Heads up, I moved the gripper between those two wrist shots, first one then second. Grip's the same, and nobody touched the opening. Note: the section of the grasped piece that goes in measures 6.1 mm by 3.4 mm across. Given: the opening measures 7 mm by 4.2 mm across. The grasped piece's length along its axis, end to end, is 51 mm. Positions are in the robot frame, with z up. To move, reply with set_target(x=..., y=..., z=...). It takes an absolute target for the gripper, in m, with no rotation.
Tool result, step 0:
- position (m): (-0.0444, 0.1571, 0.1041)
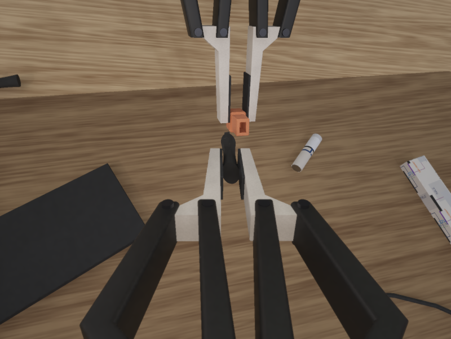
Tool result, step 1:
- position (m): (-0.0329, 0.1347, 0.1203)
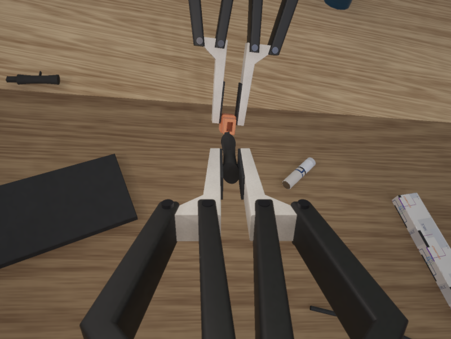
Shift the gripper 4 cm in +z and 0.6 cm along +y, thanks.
set_target(x=-0.0329, y=0.1407, z=0.1603)
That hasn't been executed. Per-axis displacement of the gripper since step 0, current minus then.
(0.0115, -0.0224, 0.0162)
